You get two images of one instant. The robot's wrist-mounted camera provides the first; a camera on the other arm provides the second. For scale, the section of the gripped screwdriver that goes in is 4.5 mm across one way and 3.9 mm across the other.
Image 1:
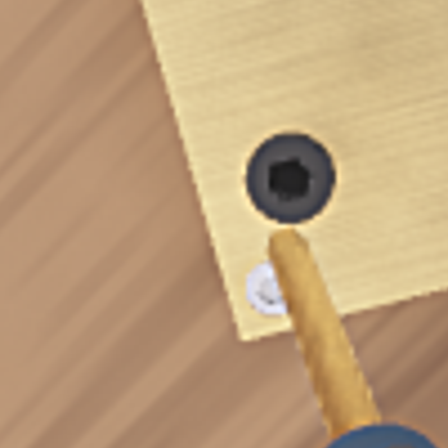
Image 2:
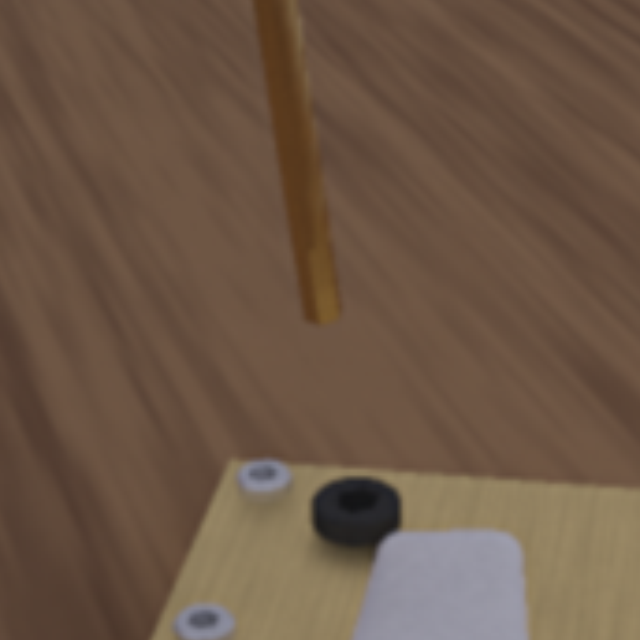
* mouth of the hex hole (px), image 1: [289, 180]
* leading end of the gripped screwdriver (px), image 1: [286, 245]
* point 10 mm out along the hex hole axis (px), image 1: [286, 195]
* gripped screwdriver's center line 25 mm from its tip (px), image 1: [309, 304]
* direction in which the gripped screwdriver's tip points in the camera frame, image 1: [-0.08, -0.37, 0.93]
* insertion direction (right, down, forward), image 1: [0.05, -0.33, 0.94]
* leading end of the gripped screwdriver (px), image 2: [323, 316]
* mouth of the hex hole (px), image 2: [356, 498]
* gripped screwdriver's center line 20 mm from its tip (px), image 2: [299, 158]
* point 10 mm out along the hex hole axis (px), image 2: [353, 424]
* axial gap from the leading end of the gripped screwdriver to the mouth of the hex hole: 24 mm
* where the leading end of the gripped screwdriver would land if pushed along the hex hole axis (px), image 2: [331, 495]
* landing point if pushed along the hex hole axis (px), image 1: [294, 205]
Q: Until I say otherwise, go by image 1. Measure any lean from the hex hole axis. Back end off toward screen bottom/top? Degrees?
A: Toward screen bottom, 2°
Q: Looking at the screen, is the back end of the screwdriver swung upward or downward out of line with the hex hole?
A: downward
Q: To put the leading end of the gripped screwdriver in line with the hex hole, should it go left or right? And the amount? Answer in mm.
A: 1 mm left
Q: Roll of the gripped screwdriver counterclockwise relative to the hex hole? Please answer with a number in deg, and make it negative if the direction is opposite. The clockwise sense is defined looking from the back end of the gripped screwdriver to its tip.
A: 2
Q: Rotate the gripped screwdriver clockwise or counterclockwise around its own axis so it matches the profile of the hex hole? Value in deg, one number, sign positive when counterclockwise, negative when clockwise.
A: -2
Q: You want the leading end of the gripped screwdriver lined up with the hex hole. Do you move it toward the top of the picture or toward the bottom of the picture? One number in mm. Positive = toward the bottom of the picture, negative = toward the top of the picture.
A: -3
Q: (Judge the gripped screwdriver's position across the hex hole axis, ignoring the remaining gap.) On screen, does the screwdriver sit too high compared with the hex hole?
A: No
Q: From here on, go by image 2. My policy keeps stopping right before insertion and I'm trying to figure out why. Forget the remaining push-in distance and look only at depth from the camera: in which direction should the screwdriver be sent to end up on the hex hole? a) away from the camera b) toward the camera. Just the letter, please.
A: b
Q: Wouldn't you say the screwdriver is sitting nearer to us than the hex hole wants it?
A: No
